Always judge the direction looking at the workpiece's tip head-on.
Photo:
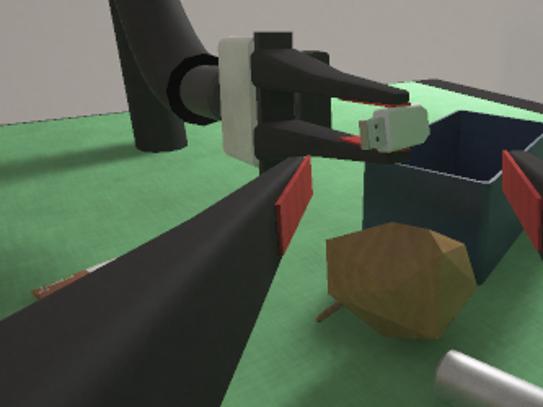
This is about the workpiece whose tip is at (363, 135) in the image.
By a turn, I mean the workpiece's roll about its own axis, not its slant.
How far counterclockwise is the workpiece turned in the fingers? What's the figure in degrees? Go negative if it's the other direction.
7
